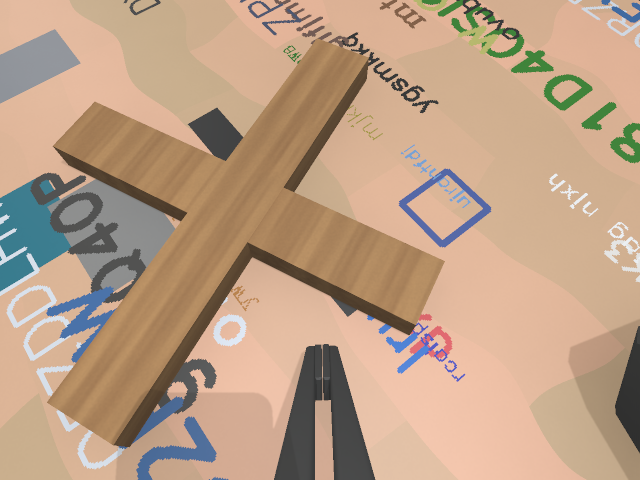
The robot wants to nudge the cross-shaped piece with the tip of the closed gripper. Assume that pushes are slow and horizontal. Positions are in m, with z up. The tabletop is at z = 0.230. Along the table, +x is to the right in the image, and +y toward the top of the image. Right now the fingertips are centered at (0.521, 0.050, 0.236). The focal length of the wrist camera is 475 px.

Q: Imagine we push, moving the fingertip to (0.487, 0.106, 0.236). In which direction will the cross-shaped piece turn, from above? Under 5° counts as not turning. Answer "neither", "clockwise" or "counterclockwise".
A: neither

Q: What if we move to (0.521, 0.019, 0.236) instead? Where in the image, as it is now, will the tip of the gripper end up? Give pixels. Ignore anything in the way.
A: (322, 469)

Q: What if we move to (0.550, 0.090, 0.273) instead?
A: (433, 168)

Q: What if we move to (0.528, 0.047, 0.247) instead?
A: (351, 355)

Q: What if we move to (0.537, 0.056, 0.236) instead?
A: (377, 333)

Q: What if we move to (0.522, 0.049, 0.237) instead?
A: (326, 354)

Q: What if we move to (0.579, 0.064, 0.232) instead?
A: (507, 311)
